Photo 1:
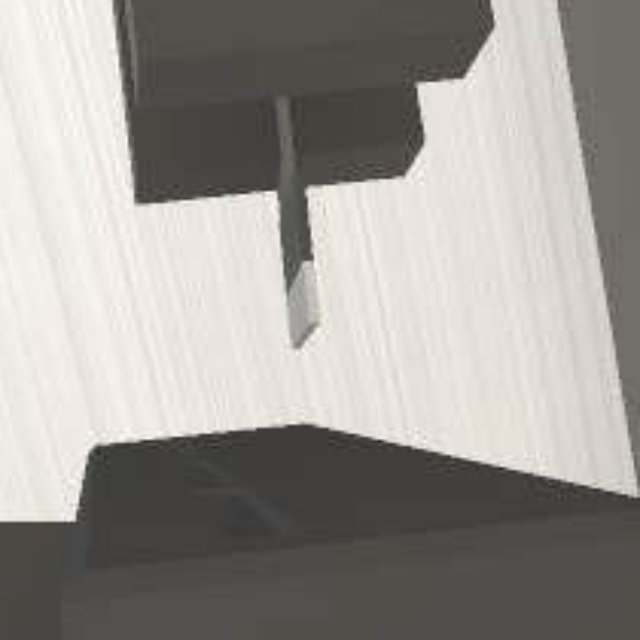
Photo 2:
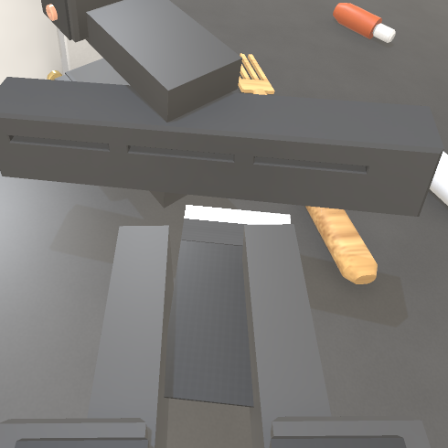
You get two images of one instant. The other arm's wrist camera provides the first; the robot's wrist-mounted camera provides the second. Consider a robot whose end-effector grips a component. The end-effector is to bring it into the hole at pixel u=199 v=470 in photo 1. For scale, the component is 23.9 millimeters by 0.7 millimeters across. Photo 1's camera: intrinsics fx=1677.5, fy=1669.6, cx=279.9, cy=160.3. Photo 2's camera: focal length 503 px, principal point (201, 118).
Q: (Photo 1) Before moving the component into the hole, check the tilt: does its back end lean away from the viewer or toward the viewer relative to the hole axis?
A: Away
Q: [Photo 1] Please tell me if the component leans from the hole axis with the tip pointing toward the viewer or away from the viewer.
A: Toward
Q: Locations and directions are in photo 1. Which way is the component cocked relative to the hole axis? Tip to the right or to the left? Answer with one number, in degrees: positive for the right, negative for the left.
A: 0
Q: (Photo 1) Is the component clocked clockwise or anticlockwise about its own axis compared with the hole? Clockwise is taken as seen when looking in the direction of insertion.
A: Clockwise
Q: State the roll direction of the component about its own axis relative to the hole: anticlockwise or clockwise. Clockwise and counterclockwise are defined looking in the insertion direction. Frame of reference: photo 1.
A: Clockwise
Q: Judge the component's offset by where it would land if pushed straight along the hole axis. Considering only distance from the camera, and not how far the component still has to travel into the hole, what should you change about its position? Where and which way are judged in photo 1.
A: Move it closer to the camera
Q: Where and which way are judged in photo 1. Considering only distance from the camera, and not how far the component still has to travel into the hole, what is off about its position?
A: It is too far from the camera
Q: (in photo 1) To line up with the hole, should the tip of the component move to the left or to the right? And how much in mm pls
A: Left, 7.7 mm
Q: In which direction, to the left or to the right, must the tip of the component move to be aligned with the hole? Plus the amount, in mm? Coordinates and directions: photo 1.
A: Left, 7.7 mm
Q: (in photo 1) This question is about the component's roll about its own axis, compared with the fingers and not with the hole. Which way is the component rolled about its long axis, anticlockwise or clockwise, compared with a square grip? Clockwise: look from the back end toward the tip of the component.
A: Clockwise
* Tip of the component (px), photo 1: (304, 337)
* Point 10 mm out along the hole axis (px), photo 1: (184, 307)
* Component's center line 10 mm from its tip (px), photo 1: (290, 199)
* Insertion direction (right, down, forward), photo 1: [0.10, 0.99, -0.12]
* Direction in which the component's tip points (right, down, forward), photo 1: [0.10, 0.98, -0.18]
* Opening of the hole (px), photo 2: (179, 153)
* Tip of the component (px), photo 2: (237, 210)
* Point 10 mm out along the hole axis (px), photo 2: (171, 184)
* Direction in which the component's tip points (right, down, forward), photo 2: [0.09, -0.61, 0.78]
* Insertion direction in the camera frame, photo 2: [0.15, -0.61, 0.78]
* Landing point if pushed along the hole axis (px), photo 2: (240, 187)
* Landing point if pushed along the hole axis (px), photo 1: (315, 445)
